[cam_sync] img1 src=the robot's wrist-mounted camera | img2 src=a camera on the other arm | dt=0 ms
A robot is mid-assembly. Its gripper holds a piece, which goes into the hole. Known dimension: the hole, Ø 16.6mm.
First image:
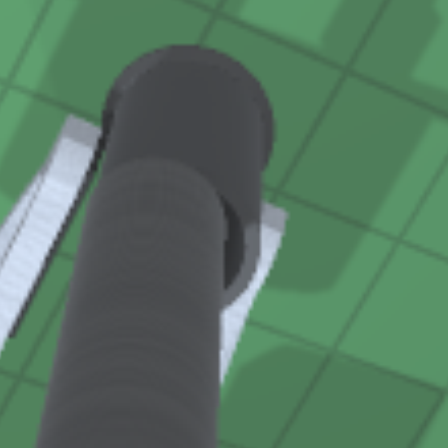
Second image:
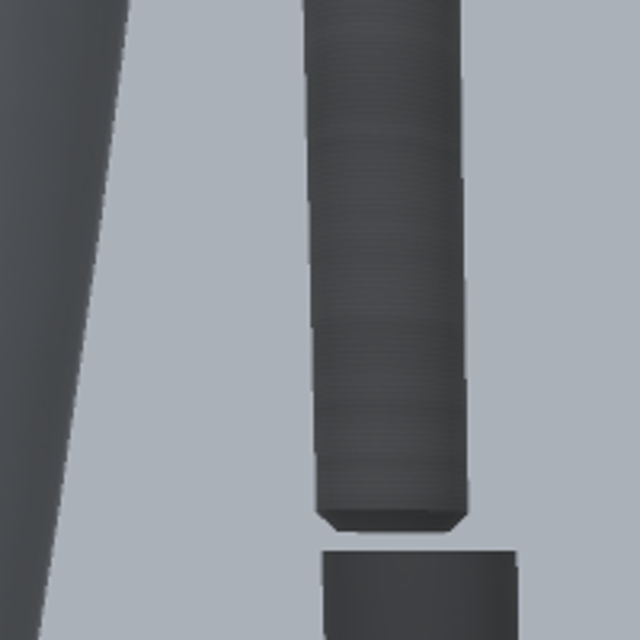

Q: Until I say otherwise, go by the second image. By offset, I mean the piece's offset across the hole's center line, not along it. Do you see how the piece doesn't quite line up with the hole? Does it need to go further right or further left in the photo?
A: It needs to go further right.
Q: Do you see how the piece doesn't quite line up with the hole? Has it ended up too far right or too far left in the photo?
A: It's ended up too far left.
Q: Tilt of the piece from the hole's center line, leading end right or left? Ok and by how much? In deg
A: 0°
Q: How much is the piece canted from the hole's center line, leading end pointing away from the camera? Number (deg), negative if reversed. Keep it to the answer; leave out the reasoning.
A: -1
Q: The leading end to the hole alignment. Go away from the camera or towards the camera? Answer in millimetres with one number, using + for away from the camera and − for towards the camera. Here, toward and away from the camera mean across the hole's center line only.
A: -4
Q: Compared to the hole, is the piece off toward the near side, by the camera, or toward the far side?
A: Toward the far side, 4 mm.
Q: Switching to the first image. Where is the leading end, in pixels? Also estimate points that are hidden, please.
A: [156, 217]
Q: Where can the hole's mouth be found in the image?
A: [174, 244]
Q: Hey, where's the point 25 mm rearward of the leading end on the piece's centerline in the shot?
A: [146, 296]
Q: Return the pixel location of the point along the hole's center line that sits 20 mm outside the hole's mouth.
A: [166, 310]
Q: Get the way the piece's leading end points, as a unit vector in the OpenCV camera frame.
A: [-0.14, -0.42, 0.90]
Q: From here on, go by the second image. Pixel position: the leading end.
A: [393, 531]
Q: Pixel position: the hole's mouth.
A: [420, 551]
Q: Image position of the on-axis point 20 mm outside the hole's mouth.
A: [415, 358]
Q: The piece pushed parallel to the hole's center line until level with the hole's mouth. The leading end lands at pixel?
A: [393, 551]
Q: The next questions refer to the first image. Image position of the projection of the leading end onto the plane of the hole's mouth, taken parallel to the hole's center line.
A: [157, 211]
